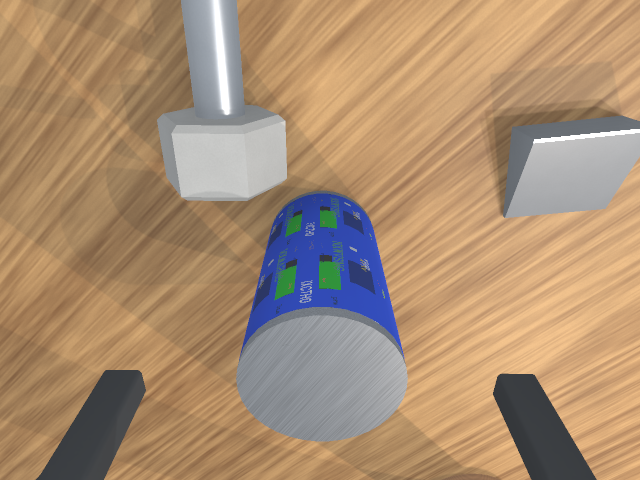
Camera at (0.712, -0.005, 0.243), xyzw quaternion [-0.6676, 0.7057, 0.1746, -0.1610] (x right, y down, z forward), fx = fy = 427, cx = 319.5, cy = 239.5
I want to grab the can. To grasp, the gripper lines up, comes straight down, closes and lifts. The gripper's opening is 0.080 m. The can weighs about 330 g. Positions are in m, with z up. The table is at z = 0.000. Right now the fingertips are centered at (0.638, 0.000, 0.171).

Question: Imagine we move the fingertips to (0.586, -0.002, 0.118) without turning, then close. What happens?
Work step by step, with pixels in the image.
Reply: Open fingertips: (230, 376) and (432, 378)
Their height above the table: 0.118 m
Way in: clear.
The fingers overlap it by 0.004 m from their tips.
Width at the pads: 0.065 m
Once gripped, the pads press on it head-on.
Weight: about 330 g
Center of mass: (322, 293), 0.004 m horizontally from the middle of where it's gripped
The pads can hold that.
Answer: It's held firmly, and lifts cleanly.

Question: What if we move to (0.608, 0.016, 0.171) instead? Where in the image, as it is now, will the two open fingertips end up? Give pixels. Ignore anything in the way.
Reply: (111, 465) and (416, 468)

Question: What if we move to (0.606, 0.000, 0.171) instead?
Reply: (174, 468) and (478, 471)
